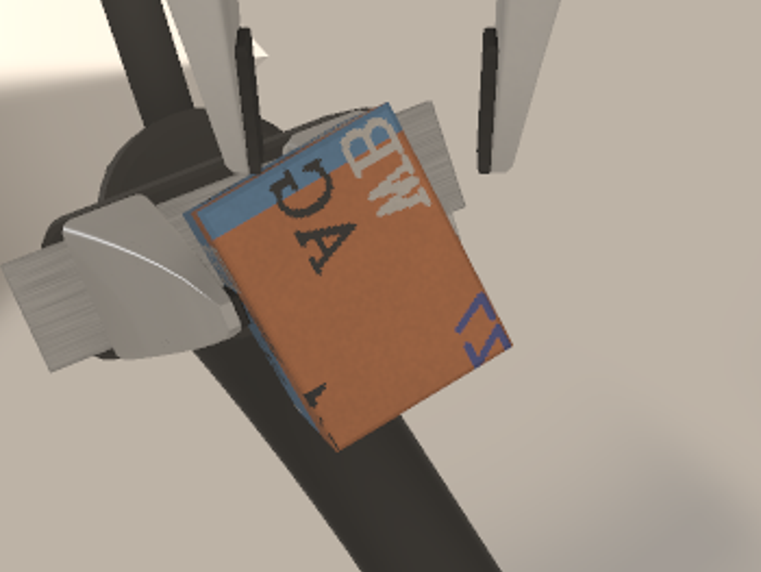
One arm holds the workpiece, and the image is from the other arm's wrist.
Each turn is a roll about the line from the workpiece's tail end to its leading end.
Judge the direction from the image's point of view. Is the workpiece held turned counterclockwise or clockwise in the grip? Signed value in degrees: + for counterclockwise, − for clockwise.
9

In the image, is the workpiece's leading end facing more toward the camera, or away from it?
toward

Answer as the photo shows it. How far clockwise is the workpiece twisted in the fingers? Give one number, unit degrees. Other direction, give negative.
-9
